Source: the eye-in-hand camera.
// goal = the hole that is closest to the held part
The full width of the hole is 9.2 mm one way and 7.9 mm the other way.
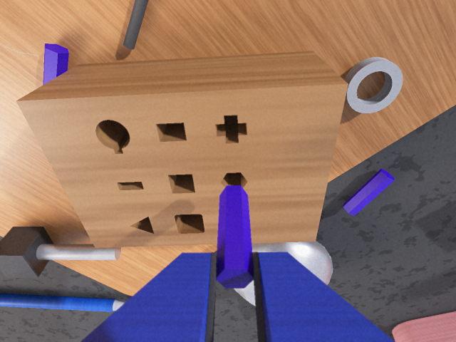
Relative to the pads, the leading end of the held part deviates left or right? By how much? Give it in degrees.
0 degrees
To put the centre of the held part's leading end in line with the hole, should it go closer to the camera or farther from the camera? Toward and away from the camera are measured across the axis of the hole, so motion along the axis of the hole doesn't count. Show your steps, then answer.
Leading end at (233, 195), hole at (234, 182)
Gap along the axis ≈ 11.1 mm
Pushed straight in, it lands at (233, 172)
Its miss has a component of 9.4 px closer to the camera
Scale that way ≈ 2.39 px/mm
Offset = 9.4 / 2.39 = 3.9 mm
Answer: Farther
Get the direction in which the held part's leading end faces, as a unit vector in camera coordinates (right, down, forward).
[0.01, -0.59, 0.81]
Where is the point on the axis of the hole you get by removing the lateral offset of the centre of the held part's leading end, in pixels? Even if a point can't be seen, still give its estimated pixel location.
(234, 204)
